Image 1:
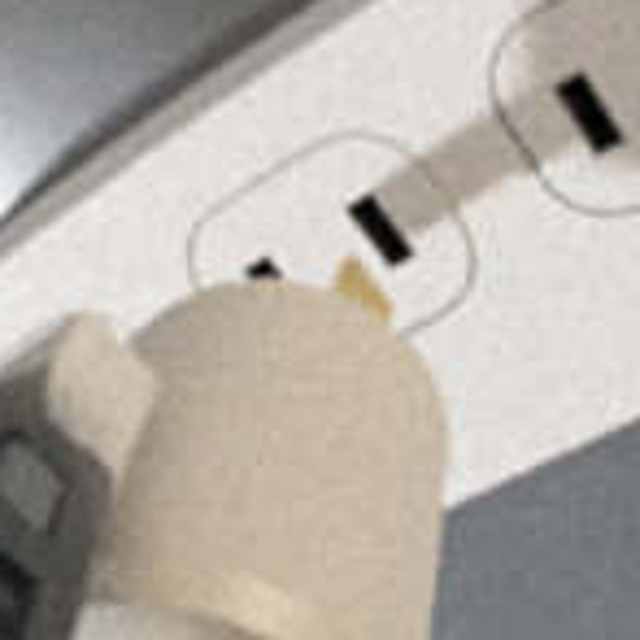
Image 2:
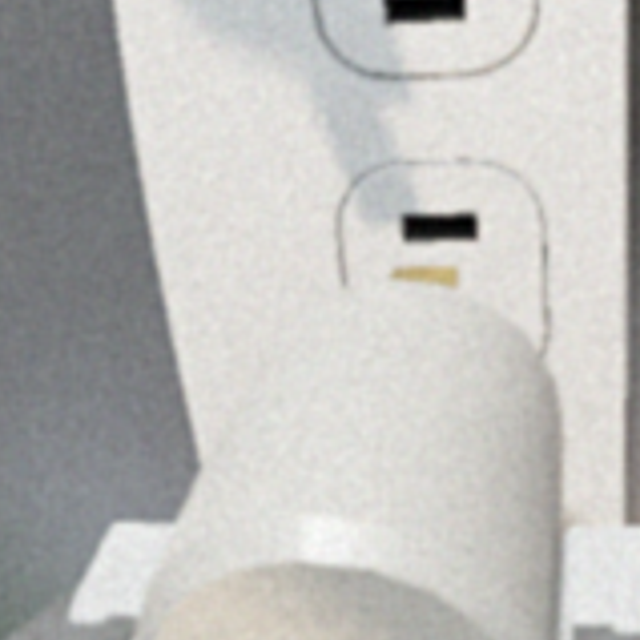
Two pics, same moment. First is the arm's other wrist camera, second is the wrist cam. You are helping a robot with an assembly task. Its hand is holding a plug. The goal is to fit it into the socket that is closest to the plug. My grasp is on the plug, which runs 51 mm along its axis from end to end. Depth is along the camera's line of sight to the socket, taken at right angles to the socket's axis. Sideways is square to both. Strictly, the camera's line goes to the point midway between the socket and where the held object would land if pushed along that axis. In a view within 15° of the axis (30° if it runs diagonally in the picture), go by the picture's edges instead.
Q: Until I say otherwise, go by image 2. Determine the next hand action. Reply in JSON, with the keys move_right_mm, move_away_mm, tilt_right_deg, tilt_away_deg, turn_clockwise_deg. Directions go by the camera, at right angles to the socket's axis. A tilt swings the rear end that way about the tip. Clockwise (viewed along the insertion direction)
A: {"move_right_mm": -0.1, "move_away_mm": -0.2, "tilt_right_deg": 0, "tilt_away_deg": 0, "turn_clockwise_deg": 0}
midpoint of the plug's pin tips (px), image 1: (311, 314)
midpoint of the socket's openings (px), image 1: (328, 262)
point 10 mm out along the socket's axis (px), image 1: (311, 312)
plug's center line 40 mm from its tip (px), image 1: (212, 621)
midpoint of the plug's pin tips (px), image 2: (432, 330)
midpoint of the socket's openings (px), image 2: (443, 283)
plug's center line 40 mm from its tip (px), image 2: (365, 599)
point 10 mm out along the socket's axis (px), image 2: (432, 325)
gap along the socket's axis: 10.7 mm
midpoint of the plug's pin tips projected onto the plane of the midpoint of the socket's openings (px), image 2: (444, 285)
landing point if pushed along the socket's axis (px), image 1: (330, 260)

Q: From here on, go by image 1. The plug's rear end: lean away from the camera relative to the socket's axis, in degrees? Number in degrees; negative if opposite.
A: 0
